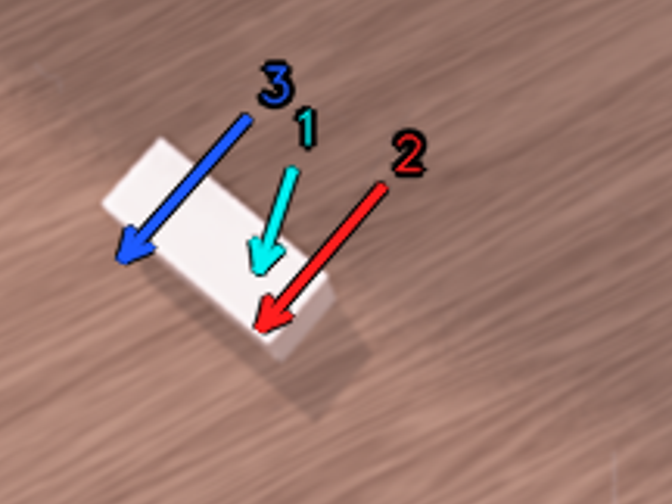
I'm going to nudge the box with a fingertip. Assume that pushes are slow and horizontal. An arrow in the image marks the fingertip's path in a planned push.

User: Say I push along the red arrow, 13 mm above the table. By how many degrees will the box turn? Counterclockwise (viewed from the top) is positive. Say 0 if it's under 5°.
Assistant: -45
